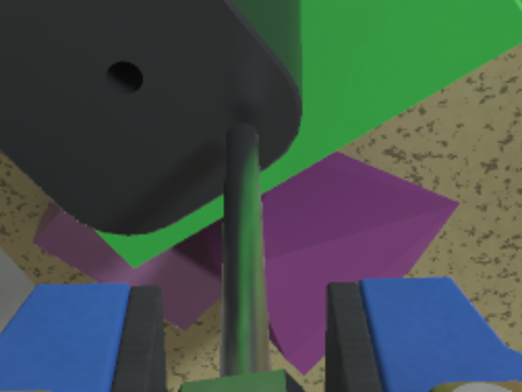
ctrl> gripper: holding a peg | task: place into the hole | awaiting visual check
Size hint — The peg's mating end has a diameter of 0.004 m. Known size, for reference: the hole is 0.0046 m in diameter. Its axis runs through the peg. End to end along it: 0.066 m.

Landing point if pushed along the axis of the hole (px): [242, 124]

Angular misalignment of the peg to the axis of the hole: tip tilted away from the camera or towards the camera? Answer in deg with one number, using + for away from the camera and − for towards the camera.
+11

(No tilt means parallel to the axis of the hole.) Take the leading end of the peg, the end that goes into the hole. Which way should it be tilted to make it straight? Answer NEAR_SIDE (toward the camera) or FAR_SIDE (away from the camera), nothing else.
NEAR_SIDE
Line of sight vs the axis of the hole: 31°
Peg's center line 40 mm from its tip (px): [244, 317]
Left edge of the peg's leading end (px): [229, 134]
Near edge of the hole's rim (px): [127, 61]
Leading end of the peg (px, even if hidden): [241, 136]
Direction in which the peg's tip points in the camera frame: [-0.02, -0.37, 0.93]
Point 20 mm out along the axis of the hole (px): [95, 170]
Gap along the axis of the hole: 0.28 cm
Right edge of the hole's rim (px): [142, 81]

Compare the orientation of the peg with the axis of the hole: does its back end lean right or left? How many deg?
Right, 1°
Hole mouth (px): [124, 77]
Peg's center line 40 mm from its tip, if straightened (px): [219, 382]

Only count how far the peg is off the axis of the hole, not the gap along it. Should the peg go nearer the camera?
Yes

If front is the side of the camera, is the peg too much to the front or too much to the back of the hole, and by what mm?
Too much to the back, 3.4 mm.
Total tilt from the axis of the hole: 11°
